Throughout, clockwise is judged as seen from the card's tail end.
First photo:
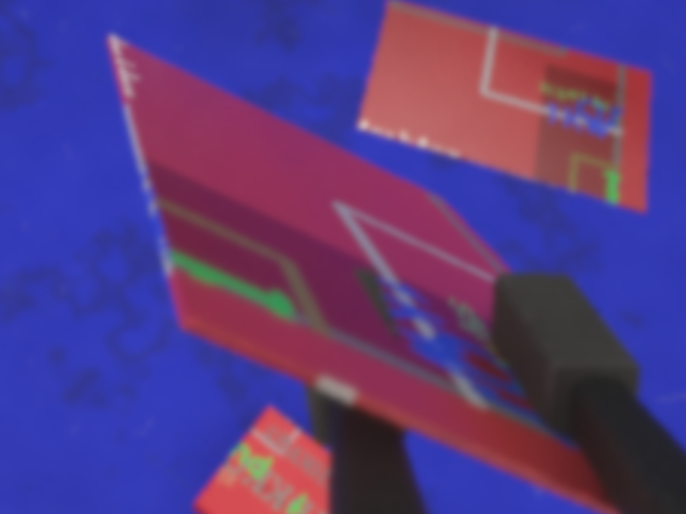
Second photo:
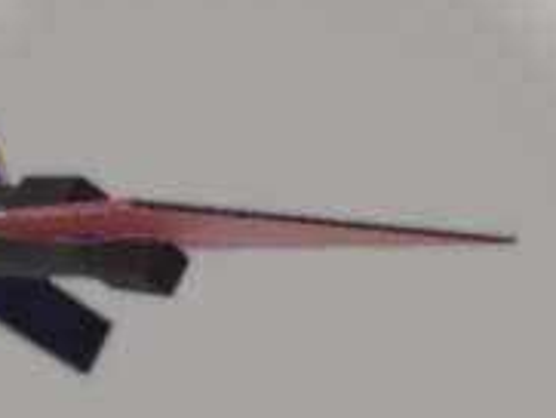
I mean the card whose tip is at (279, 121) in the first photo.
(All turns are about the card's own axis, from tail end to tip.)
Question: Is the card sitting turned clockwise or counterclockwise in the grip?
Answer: Clockwise

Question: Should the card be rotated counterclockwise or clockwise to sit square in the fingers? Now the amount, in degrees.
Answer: 27° counterclockwise
